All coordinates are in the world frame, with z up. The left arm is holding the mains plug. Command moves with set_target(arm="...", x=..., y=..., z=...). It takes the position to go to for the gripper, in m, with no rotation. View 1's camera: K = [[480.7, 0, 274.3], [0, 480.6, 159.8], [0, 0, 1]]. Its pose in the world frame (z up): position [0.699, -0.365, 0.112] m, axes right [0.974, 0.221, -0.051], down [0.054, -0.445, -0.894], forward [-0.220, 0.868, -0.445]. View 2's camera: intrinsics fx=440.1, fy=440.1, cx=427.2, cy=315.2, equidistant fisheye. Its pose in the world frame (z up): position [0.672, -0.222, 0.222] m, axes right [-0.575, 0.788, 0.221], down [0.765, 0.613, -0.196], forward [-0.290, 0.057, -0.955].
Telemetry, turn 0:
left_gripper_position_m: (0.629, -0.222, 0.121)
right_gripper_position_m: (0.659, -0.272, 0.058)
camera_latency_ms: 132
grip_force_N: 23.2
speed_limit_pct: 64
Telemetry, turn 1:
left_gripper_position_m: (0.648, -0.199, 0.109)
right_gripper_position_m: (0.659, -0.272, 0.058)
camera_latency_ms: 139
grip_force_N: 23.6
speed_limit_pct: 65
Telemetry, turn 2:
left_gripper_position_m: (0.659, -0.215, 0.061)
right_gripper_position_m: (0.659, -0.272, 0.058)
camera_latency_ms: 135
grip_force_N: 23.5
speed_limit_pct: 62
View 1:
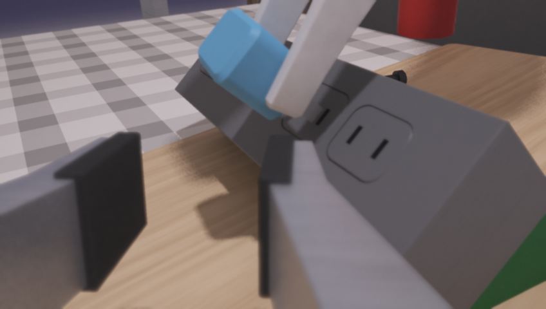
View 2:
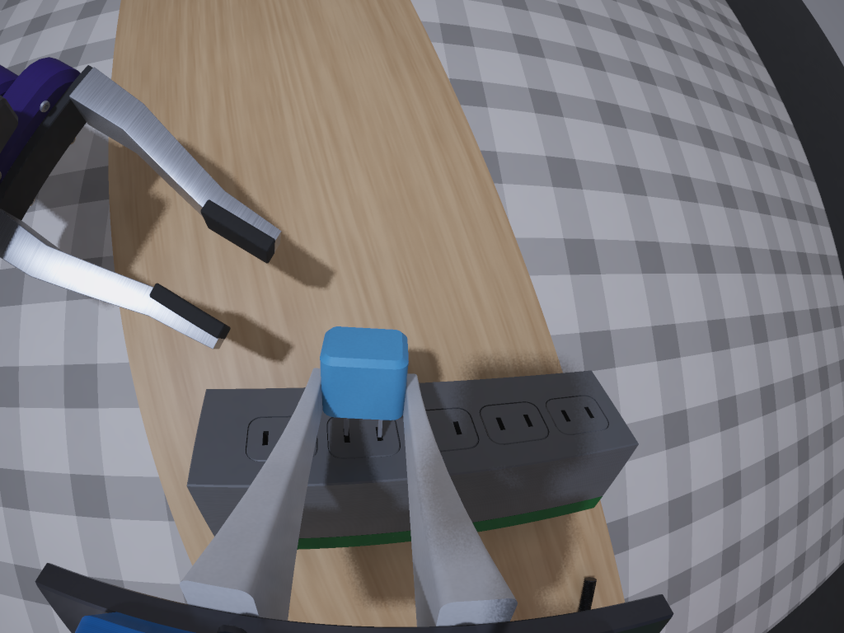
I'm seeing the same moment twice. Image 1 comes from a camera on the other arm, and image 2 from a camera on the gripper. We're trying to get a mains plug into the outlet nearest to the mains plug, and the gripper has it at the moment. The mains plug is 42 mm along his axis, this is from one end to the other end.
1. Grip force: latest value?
23.5 N
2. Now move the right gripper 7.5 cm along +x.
set_target(arm="right", x=0.734, y=-0.272, z=0.058)
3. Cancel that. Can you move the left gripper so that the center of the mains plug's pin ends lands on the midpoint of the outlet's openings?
set_target(arm="left", x=0.660, y=-0.214, z=0.059)
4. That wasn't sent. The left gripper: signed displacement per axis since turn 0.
(0.030, 0.007, -0.060)
